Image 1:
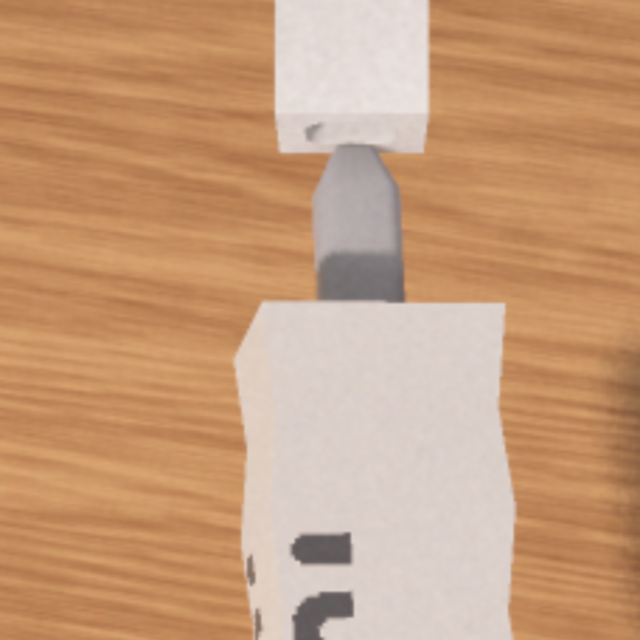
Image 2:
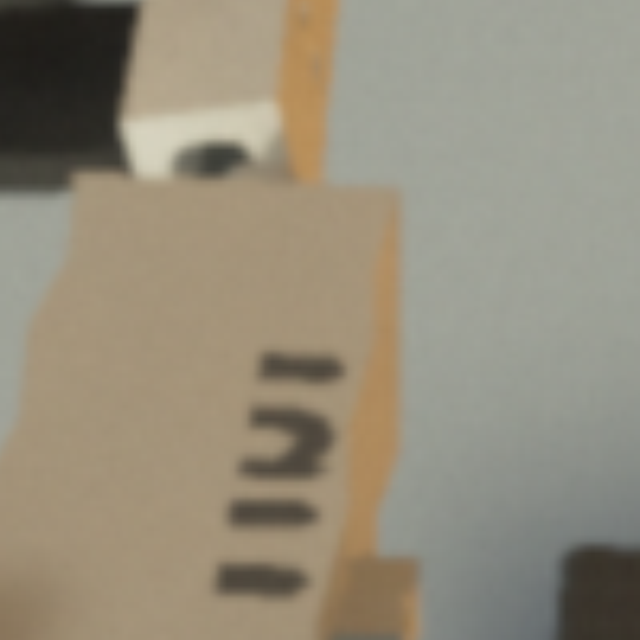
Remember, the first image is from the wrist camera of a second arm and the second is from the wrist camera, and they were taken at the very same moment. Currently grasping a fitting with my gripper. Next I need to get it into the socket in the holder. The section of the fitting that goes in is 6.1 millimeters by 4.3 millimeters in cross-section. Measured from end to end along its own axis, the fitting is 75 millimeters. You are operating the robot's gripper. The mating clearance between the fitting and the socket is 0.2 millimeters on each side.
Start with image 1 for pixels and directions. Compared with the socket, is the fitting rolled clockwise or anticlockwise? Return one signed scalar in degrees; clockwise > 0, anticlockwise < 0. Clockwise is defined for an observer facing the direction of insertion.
10.7

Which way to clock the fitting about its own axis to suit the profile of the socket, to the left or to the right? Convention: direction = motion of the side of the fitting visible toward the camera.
left

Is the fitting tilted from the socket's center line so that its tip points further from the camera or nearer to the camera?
further

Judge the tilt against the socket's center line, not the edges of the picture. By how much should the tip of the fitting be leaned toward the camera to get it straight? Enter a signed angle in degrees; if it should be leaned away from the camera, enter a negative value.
2.4°

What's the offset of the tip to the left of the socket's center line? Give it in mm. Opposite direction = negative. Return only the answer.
-0.2

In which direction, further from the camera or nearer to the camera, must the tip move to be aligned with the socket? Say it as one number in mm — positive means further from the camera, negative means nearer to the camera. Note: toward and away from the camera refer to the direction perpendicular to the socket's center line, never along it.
-2.9

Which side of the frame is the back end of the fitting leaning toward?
Right

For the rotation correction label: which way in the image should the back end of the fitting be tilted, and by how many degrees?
Left, 2.5°
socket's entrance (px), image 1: (351, 134)
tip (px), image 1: (354, 150)
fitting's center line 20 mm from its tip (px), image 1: (366, 429)
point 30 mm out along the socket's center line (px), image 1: (351, 566)
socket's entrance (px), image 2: (219, 190)
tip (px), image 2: (270, 183)
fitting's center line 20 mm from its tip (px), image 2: (225, 390)
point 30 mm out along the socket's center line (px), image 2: (172, 534)
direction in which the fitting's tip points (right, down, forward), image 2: [0.00, -0.55, 0.83]
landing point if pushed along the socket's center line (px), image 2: (271, 180)
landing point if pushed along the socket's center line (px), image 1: (354, 147)

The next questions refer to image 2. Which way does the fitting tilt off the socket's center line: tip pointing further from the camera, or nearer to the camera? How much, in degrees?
1.6 degrees further

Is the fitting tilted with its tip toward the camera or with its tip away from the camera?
It's tilted 1.6° with its tip away from the camera.
